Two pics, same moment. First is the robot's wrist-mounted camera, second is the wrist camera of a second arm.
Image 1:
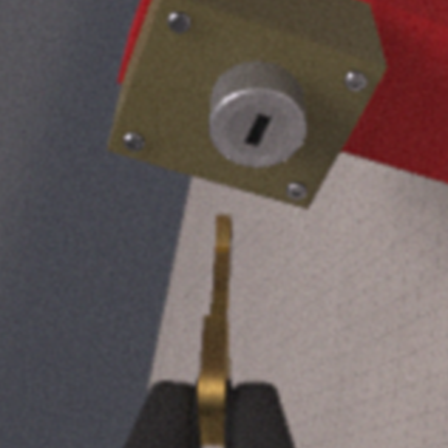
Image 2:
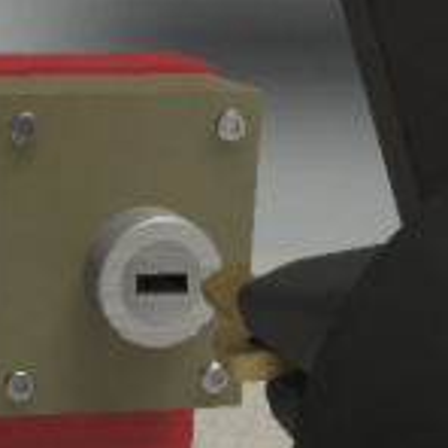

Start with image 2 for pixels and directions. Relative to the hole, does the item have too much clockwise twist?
No.
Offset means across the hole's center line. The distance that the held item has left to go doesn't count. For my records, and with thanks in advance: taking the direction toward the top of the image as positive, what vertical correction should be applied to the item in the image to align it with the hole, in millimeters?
-7 mm
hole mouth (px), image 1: (257, 130)
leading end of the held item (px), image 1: (224, 219)
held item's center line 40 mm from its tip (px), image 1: (214, 399)
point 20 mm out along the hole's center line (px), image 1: (258, 188)
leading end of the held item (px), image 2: (222, 277)
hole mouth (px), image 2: (161, 283)
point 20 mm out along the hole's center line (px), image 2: (195, 308)
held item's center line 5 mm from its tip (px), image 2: (230, 284)
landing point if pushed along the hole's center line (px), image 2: (164, 240)
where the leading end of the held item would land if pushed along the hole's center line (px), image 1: (227, 120)
